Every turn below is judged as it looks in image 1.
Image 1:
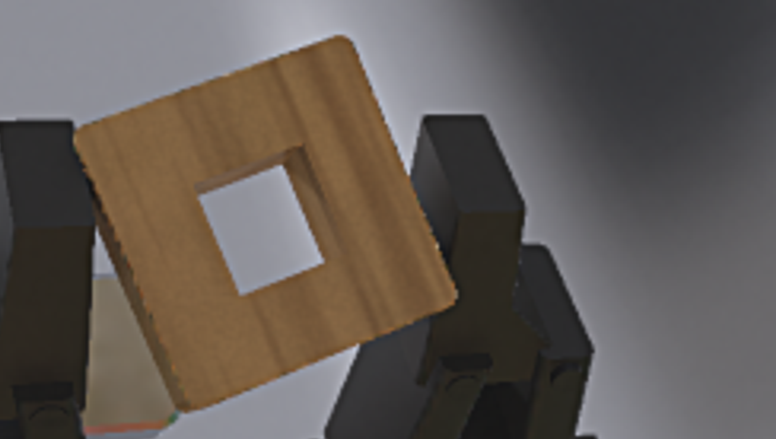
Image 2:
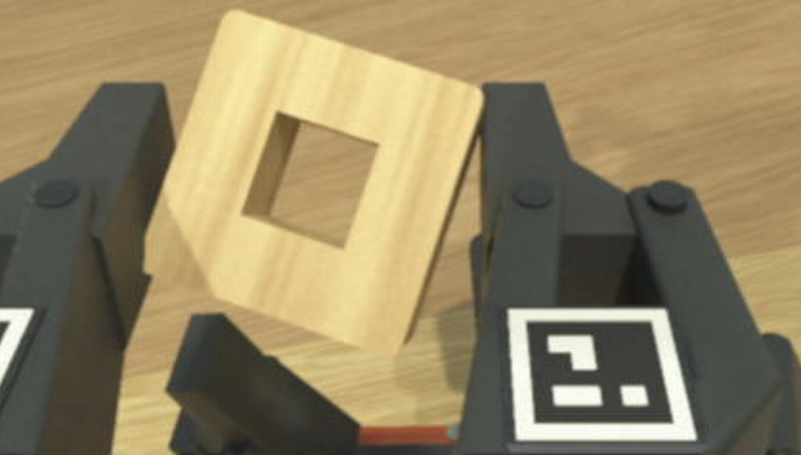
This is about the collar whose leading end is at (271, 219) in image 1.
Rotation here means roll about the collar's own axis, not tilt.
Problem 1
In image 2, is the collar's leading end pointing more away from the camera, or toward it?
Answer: Away

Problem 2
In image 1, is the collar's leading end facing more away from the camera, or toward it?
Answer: Toward

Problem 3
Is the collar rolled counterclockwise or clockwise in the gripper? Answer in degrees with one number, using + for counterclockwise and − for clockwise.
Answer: 18

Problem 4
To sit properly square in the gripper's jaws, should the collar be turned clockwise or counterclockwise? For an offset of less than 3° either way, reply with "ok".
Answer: Clockwise
